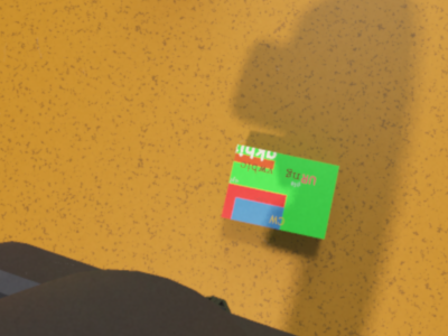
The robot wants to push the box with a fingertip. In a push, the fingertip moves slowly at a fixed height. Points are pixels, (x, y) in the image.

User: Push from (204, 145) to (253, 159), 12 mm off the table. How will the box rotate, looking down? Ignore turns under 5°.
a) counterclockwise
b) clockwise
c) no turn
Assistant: b
